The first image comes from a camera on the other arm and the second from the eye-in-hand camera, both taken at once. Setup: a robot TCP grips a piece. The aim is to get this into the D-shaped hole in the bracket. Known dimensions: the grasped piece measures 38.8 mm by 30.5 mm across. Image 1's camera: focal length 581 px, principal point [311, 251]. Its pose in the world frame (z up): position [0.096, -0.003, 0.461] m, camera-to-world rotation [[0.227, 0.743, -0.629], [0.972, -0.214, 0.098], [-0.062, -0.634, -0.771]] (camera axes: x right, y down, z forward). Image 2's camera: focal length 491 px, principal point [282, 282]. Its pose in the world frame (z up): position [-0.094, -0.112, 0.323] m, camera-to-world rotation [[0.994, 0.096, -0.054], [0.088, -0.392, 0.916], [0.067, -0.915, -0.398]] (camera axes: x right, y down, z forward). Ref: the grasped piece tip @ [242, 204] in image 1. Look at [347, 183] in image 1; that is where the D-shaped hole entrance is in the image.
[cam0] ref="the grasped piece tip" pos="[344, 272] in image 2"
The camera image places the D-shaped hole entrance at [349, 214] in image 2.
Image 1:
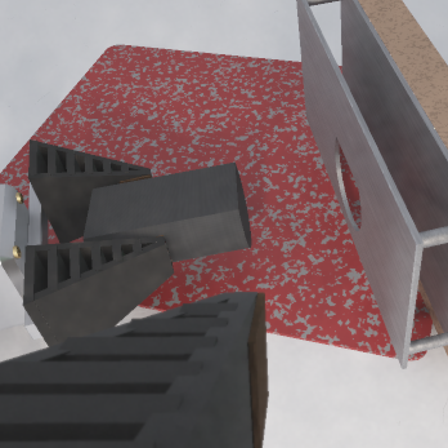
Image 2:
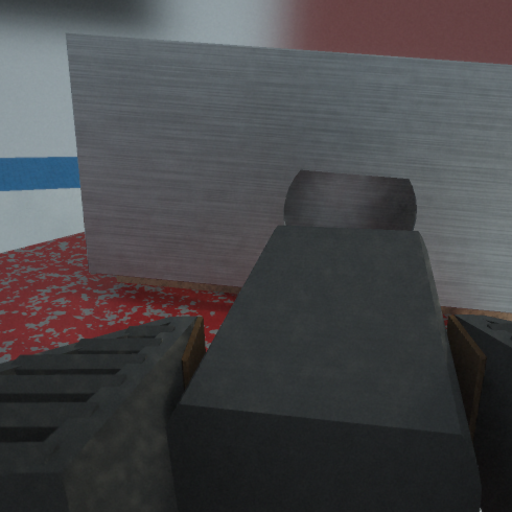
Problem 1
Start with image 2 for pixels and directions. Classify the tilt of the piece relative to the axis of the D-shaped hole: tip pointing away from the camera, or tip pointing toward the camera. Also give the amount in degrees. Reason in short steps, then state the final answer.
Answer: If it were straight, the piece would be seen about 22° from end-on
It's seen about 25° from end-on
Its back end leans 25 - 22 = 3° away from the camera, so its tip points toward the camera
Answer: toward, 3 degrees

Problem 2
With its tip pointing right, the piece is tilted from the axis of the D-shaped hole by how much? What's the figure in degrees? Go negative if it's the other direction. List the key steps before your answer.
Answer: Tip at [344, 272]
50 mm back along its center line: [323, 412]
If it were straight, that would be at [356, 402]
The difference has a component of 34.4 px left
At about 6.9 px/mm, that's 34.4 / 6.9 = 5.0 mm
Its back end leans asin(5.0 / 50) = 6° that way, so its tip points right
Answer: 6

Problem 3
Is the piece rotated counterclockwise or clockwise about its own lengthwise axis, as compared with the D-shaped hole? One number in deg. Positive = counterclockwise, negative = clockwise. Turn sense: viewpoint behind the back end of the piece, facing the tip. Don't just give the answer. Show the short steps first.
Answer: Across its tip, its midline runs from [265, 267] to [428, 277]
Matched to the D-shaped hole, that would run from [265, 262] to [427, 282]
So it's rolled about 4° counterclockwise
Answer: 4
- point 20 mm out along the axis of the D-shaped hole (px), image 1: [303, 193]
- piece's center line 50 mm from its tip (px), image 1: [129, 225]
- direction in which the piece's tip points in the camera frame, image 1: [0.98, -0.19, 0.00]
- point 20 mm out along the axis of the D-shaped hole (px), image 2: [352, 233]
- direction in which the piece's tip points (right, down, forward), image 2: [0.17, -0.43, 0.89]
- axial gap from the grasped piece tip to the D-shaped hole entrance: 46.9 mm
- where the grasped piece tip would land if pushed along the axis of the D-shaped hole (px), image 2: [339, 218]
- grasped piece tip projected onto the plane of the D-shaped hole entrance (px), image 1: [345, 181]
